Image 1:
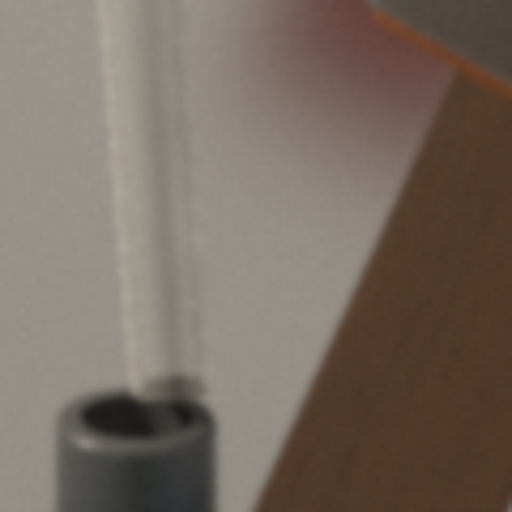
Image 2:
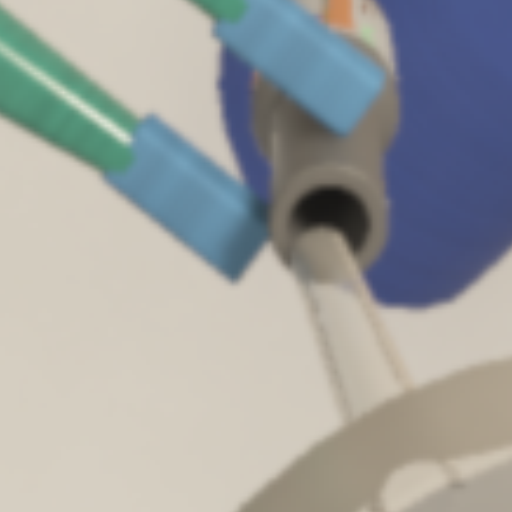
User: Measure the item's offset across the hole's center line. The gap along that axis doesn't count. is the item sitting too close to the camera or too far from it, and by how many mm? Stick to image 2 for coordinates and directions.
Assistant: too far from the camera, 3 mm

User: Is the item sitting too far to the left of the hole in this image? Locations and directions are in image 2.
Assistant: Yes

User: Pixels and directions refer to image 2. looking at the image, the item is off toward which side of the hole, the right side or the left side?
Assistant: the left side

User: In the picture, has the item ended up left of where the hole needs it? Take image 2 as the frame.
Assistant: Yes

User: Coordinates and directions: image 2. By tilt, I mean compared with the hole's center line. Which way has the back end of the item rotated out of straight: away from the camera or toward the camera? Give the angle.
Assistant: Away from the camera, 2°

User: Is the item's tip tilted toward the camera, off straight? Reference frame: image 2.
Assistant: Yes.

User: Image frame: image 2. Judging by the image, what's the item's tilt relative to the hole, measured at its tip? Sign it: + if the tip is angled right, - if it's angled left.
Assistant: -10°

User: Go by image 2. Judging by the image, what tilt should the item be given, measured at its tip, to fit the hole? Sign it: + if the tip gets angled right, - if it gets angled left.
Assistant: 10°

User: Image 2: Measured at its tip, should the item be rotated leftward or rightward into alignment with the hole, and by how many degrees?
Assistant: Rightward, 10°
